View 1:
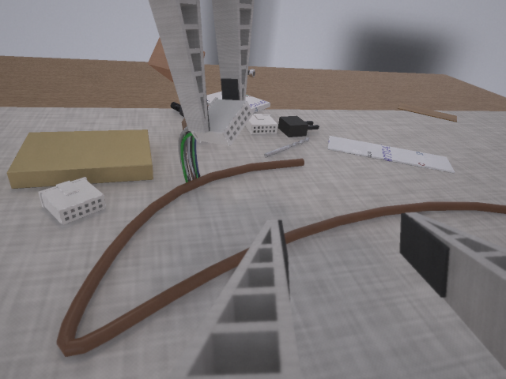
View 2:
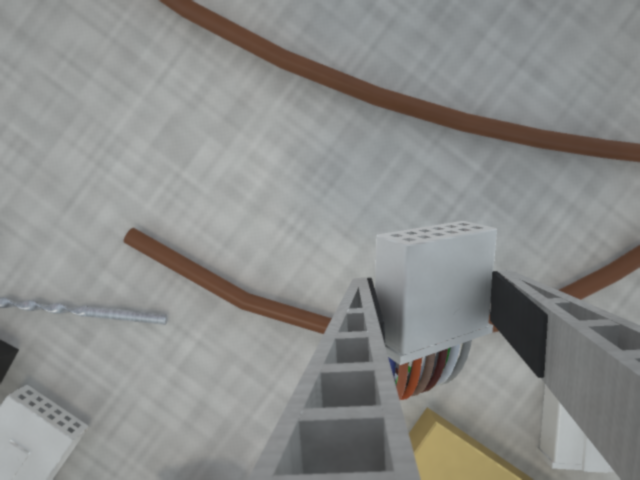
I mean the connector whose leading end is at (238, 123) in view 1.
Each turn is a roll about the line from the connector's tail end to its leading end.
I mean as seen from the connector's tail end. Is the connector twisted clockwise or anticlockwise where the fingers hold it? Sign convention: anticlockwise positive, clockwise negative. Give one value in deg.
-32
